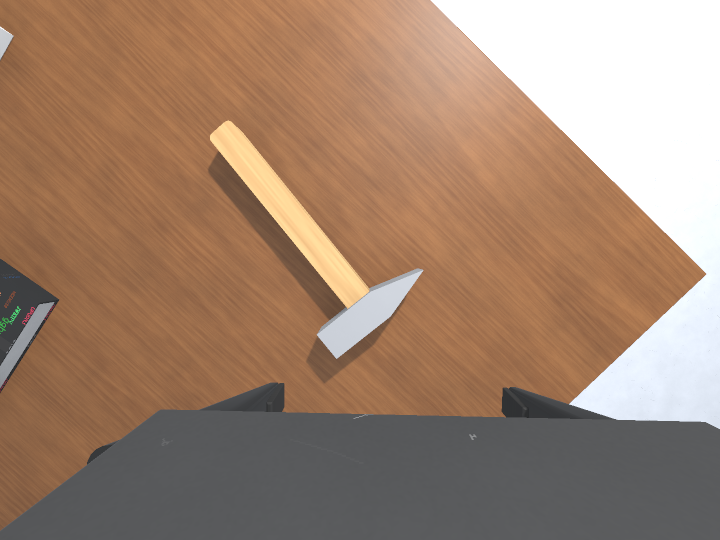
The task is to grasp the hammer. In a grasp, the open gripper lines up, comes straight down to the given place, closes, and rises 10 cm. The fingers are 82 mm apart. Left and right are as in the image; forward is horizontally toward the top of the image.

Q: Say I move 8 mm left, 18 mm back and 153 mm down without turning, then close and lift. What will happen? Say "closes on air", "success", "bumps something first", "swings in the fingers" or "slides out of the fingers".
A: bumps something first
